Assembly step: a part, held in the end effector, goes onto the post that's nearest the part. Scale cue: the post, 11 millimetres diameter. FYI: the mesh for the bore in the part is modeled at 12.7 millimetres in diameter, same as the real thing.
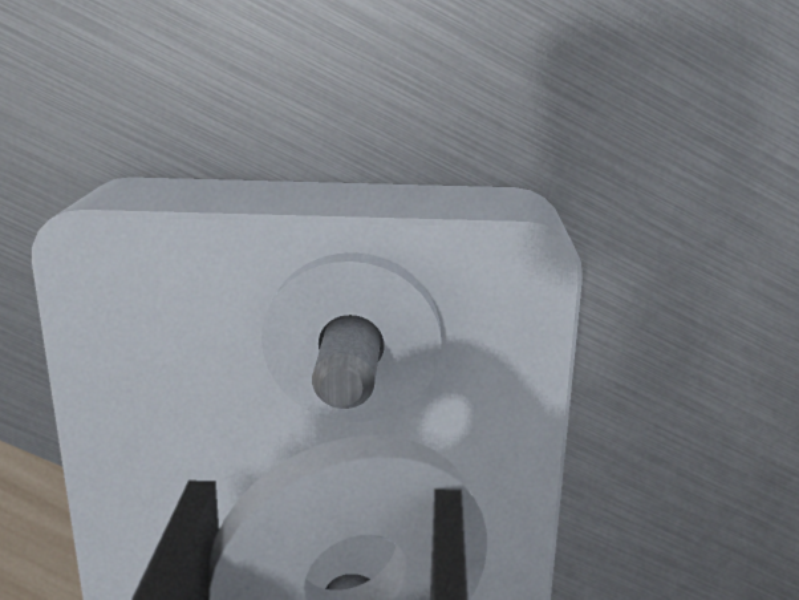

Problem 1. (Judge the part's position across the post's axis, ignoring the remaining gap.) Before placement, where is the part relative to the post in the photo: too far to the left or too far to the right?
It's too far to the right.
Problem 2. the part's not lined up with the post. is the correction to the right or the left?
to the left
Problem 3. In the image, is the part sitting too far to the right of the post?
Yes
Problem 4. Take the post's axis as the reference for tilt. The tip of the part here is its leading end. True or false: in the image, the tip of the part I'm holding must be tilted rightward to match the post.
True
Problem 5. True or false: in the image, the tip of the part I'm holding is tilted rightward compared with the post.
False
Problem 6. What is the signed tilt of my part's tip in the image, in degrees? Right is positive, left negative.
-18°
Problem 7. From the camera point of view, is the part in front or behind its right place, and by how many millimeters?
Behind, 1 mm
